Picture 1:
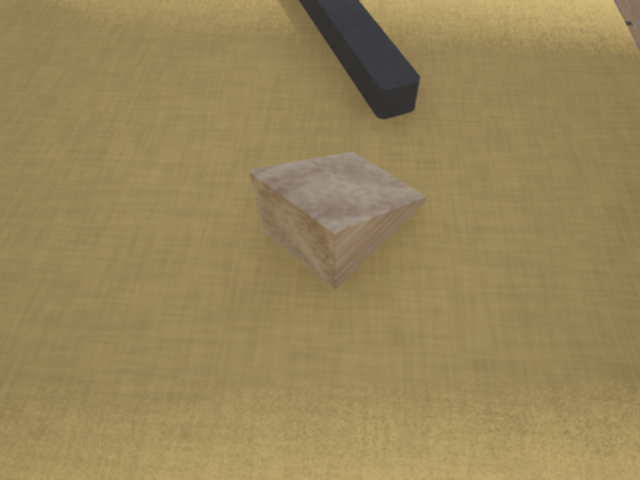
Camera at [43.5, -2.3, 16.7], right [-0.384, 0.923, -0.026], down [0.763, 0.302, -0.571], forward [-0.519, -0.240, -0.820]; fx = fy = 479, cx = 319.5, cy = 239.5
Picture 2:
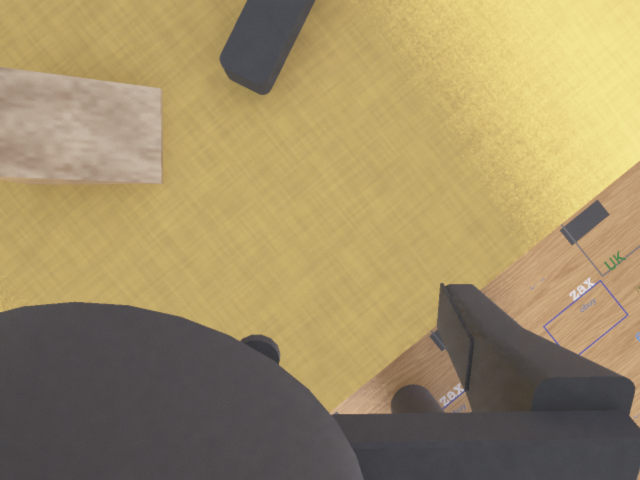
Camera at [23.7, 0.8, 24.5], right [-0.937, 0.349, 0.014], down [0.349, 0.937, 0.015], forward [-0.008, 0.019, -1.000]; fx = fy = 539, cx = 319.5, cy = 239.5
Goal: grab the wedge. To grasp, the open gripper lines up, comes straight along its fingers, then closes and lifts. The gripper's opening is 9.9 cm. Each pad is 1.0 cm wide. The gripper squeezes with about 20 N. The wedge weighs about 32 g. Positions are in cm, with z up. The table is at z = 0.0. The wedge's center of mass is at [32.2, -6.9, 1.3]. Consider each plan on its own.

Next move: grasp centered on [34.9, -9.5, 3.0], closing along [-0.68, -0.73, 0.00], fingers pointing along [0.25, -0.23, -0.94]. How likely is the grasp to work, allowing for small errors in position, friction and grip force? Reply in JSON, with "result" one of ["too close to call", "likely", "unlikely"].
{"result": "unlikely"}

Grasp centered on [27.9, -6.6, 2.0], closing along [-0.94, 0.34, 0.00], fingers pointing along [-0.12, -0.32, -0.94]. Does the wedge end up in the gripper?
No

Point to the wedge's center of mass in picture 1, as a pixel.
[332, 209]
